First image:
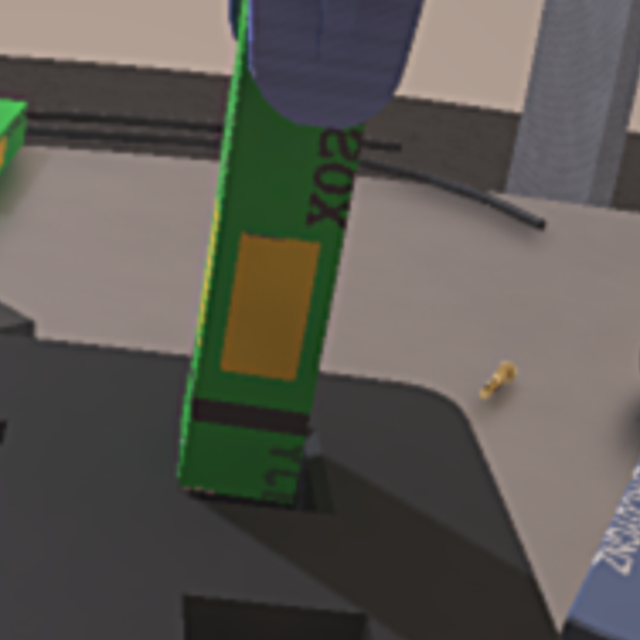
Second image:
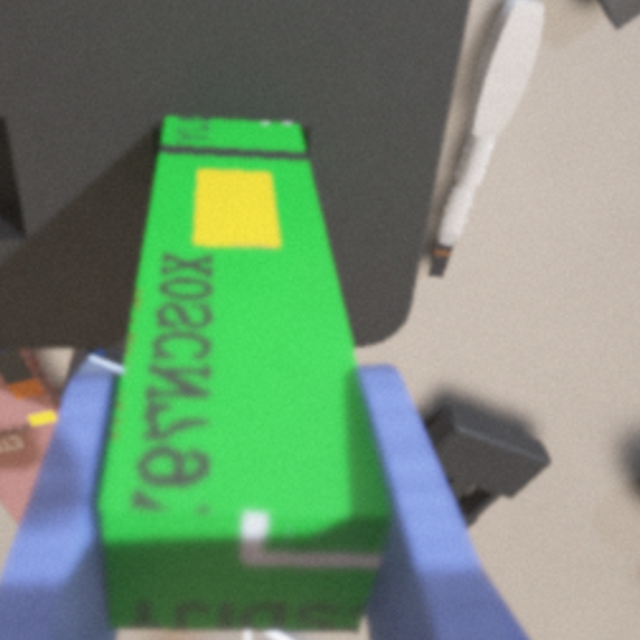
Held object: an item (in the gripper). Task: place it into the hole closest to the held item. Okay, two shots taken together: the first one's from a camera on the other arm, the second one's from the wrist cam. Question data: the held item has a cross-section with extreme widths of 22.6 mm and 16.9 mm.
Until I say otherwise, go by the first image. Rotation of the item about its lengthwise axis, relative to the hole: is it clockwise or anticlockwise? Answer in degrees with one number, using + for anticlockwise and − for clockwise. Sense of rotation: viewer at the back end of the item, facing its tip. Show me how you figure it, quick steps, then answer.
Across its tip, its midline runs from (180, 450) to (289, 466)
Matched to the hole, that would run from (180, 452) to (289, 465)
So it's rolled about 3° clockwise
Answer: -3
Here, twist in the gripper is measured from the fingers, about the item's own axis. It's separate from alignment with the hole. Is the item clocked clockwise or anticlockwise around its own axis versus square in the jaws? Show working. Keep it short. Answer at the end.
Across its tip, its midline runs from (180, 450) to (289, 466)
Square in the fingers, that would run from (180, 453) to (289, 464)
So it's rolled about 5° clockwise
Answer: clockwise
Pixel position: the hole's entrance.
(257, 461)
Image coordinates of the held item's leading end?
(235, 458)
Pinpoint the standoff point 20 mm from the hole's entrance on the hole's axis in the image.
(279, 342)
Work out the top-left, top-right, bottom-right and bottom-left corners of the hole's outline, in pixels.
(198, 420), (305, 432), (321, 506), (202, 493)
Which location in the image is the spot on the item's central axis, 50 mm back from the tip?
(288, 142)
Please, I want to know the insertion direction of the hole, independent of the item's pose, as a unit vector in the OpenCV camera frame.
[-0.08, 0.85, 0.51]
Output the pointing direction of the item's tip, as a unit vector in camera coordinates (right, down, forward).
[-0.08, 0.85, 0.51]
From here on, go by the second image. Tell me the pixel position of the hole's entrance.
(230, 182)
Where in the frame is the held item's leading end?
(229, 165)
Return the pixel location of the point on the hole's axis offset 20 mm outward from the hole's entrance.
(232, 241)
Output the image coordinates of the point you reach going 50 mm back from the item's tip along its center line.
(234, 354)
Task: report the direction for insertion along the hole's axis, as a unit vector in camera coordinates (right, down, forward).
[-0.02, -0.55, 0.83]
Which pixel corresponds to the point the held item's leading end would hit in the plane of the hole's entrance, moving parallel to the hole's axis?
(229, 165)
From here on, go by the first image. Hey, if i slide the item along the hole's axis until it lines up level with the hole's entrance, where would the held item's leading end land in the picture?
(234, 459)
